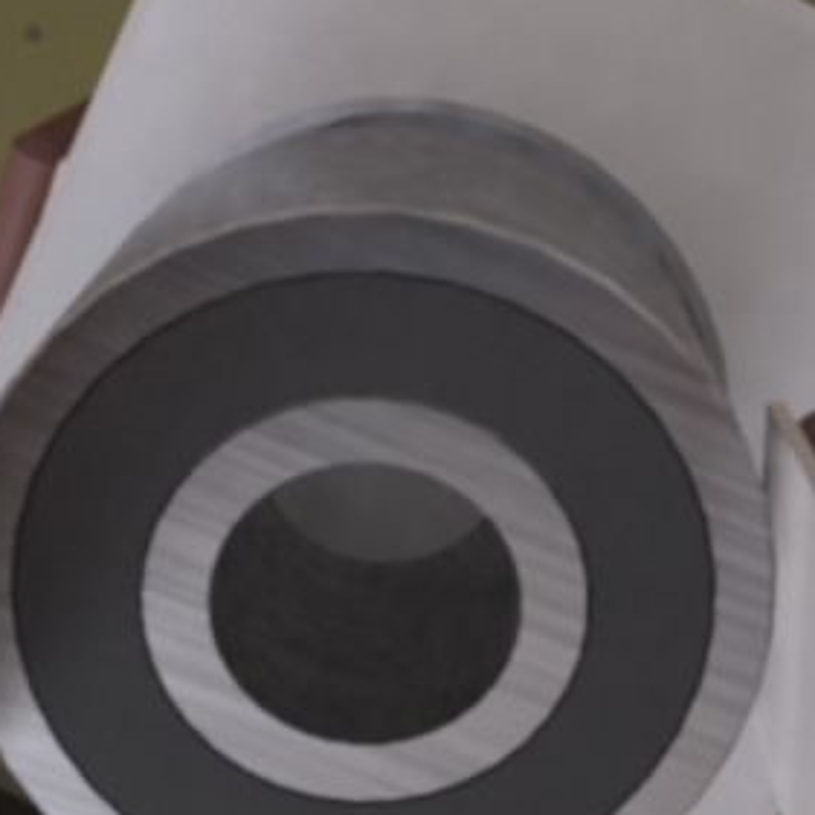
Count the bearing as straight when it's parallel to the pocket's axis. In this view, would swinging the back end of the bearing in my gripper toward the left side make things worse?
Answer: No

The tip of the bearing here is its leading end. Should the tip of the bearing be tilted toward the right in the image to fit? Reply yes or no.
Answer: yes

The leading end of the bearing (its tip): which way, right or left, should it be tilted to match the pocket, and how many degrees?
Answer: Right, 7°

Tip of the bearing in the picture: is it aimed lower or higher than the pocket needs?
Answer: higher

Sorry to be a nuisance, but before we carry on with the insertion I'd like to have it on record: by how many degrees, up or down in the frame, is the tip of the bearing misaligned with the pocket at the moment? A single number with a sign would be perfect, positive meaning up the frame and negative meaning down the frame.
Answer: +7°

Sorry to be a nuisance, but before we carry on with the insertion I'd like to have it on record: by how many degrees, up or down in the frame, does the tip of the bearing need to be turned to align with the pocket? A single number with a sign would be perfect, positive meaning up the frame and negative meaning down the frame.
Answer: -7°
